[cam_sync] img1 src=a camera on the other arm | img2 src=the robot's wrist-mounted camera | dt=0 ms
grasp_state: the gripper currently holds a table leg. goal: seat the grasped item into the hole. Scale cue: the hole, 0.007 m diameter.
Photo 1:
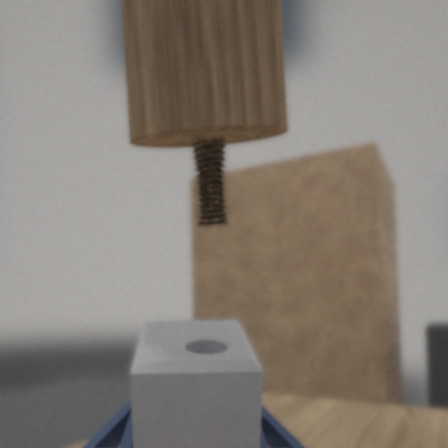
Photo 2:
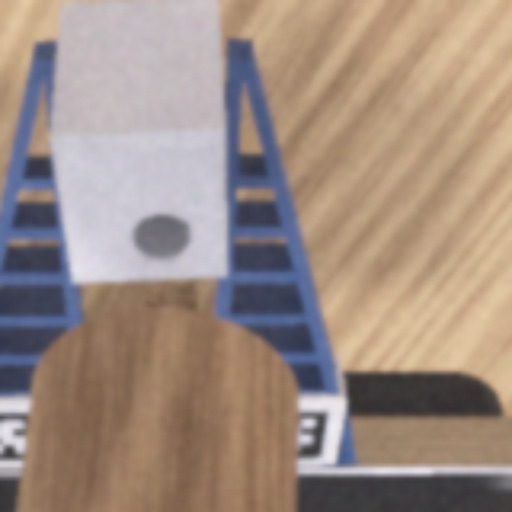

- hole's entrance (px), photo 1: (206, 344)
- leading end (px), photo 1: (213, 226)
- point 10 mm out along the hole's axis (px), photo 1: (207, 284)
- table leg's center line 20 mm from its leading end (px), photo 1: (206, 100)
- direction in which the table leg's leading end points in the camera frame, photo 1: [0.07, 0.97, 0.22]
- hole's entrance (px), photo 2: (161, 239)
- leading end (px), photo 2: (174, 300)
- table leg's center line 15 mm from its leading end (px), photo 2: (164, 410)
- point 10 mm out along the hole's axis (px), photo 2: (162, 299)
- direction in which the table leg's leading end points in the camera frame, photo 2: [0.07, -0.80, 0.60]
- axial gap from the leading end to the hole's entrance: 18.3 mm
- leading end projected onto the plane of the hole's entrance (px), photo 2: (172, 183)
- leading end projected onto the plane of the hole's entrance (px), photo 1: (212, 328)
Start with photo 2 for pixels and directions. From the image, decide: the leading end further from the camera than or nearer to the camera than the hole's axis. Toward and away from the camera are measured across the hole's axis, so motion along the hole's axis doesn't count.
nearer
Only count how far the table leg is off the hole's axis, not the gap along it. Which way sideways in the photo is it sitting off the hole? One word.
right
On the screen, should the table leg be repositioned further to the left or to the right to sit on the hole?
It should be repositioned further to the left.
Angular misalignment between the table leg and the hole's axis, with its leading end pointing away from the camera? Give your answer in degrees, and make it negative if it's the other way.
1.1
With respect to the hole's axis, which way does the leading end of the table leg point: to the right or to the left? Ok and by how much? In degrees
4.0° right
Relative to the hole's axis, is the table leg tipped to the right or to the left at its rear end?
left
